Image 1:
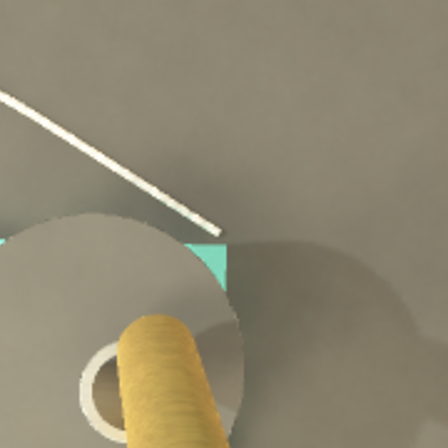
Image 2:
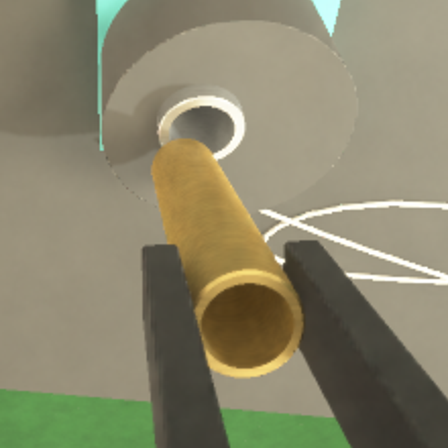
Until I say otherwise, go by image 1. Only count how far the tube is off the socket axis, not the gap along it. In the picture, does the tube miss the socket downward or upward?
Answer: It misses upward in the picture.

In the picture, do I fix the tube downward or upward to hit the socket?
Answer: Fix it downward in the picture.

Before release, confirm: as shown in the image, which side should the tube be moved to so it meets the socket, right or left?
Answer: Left

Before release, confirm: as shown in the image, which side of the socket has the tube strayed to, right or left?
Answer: Right

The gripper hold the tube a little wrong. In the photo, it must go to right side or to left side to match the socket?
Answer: Left side

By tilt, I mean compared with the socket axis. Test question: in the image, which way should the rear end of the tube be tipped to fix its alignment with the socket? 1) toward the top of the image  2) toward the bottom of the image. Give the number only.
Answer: 1

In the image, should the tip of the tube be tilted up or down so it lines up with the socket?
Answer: down
